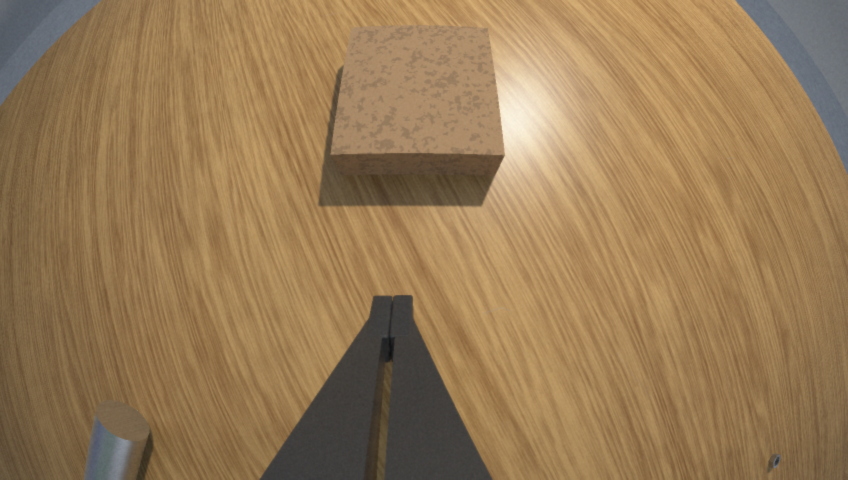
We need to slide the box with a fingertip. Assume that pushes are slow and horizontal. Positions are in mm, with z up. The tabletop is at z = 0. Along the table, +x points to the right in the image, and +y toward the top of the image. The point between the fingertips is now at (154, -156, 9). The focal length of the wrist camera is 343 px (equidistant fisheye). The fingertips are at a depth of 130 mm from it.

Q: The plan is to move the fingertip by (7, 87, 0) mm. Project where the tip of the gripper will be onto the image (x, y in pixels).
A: (414, 114)

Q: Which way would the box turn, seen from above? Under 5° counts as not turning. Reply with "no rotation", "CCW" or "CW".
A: no rotation

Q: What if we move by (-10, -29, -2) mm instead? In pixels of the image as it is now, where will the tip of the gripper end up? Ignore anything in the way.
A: (367, 380)

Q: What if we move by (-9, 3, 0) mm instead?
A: (369, 301)
